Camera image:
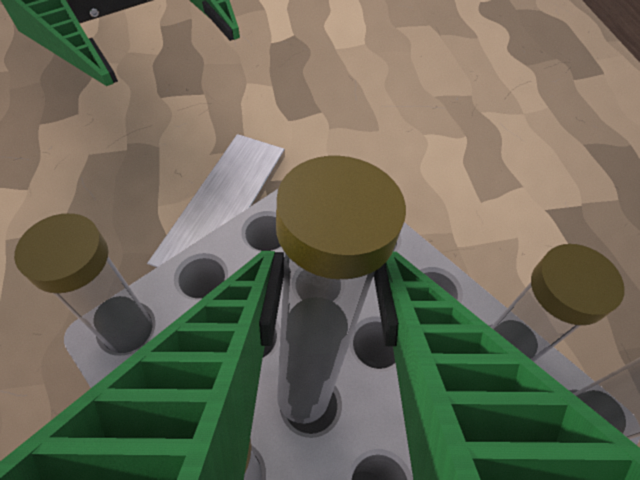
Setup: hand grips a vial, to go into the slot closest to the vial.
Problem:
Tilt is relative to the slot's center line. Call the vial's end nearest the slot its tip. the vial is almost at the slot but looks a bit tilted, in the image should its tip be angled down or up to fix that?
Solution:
its tip should be angled up.
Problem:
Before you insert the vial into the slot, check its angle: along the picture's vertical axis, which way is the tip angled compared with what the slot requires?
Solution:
Down
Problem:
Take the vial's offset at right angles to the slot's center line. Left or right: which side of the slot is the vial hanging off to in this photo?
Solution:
left
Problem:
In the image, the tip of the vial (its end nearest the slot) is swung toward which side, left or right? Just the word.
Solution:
left
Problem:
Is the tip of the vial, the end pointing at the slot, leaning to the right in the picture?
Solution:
No
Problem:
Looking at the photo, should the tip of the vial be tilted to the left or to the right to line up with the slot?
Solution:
To the right.
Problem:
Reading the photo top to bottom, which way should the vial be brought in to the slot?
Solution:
Toward the bottom
